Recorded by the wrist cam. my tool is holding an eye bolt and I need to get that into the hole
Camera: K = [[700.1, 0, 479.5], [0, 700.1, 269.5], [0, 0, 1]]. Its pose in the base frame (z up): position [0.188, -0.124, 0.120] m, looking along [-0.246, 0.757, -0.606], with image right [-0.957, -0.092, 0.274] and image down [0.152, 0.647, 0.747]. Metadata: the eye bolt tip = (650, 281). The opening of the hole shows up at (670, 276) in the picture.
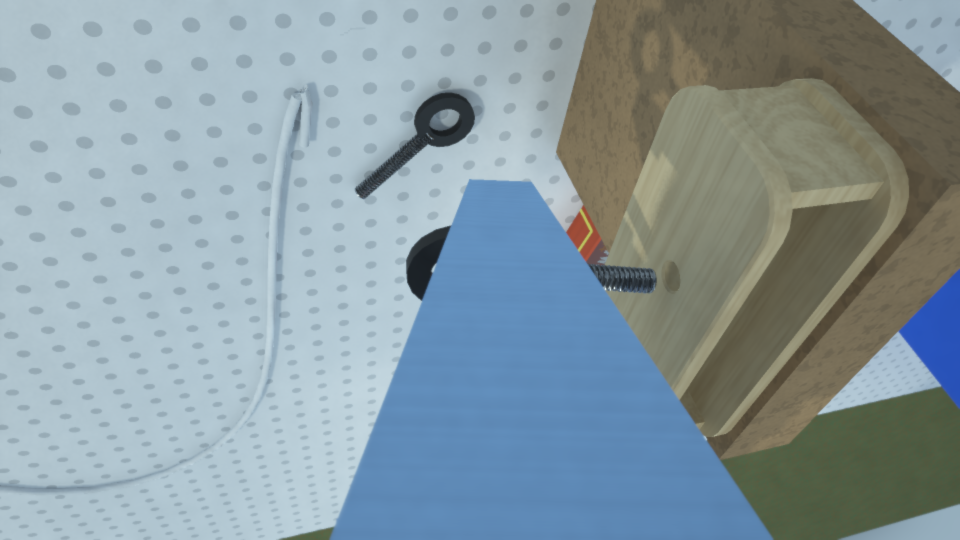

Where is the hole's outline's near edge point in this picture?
(678, 275)
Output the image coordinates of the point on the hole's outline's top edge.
(668, 262)
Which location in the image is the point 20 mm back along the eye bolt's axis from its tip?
(527, 272)
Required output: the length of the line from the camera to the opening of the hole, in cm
11.0 cm
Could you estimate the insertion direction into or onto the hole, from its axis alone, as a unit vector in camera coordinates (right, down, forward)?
[0.95, -0.13, 0.27]
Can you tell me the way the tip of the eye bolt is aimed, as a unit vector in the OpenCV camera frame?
[0.96, 0.07, 0.27]
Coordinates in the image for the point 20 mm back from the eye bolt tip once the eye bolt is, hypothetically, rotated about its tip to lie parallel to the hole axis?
(528, 299)
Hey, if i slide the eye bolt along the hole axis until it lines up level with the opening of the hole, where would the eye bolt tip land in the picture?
(666, 278)
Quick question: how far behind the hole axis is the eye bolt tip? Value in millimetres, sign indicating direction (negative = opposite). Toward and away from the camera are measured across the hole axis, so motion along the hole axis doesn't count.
1.4
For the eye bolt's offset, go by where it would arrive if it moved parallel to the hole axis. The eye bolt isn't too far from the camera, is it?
Yes, it is.
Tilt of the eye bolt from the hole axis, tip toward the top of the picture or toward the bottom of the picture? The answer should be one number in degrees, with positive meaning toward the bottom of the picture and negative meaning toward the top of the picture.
11
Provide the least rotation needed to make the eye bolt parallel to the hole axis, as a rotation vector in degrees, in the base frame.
[0, -9, 7]
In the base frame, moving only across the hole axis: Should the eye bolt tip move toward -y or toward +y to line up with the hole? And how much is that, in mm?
1.2 mm -y
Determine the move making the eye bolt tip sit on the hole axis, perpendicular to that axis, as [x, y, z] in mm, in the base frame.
[0.0, -1.2, 0.6]
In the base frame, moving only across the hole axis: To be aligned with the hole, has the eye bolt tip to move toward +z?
yes
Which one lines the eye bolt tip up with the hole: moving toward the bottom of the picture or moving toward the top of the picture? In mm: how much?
0.2 mm up
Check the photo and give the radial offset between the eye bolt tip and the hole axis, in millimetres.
1.4
